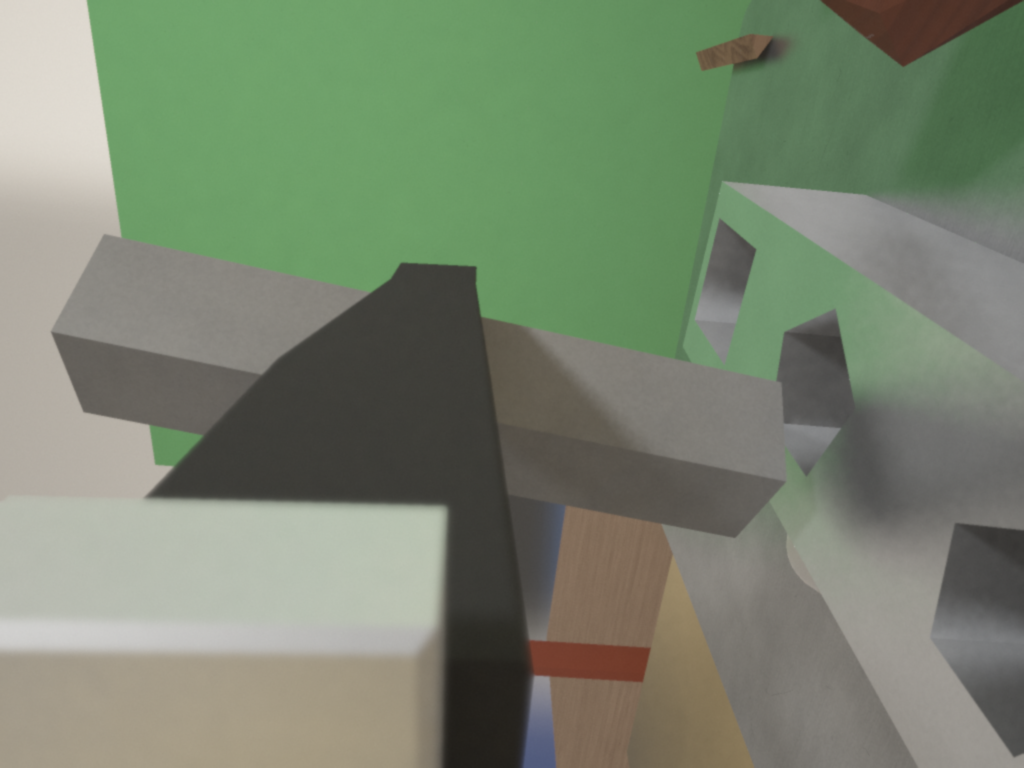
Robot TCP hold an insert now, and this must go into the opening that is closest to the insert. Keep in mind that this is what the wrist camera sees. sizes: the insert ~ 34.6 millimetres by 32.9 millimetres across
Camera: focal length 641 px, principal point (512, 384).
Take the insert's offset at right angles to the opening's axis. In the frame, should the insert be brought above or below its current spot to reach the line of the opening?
Above

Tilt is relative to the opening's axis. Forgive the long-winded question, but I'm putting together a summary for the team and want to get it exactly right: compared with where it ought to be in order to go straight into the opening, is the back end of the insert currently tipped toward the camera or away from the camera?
Toward

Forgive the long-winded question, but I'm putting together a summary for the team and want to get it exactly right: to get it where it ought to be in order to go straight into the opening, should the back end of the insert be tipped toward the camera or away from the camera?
Away

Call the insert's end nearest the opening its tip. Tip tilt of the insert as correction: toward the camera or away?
As correction, the tip should be tilted 3° toward the camera.

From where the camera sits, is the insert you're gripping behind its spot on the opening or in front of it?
Behind

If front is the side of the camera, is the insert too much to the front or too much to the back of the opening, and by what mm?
Too much to the back, 1.5 mm.

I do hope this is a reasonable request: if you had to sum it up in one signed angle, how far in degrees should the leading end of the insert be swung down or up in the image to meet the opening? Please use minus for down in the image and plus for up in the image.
+7°

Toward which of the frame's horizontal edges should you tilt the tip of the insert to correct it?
Toward the top edge

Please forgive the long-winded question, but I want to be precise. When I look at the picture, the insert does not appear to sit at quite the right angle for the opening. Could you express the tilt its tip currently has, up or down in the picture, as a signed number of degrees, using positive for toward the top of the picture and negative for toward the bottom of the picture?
-7°
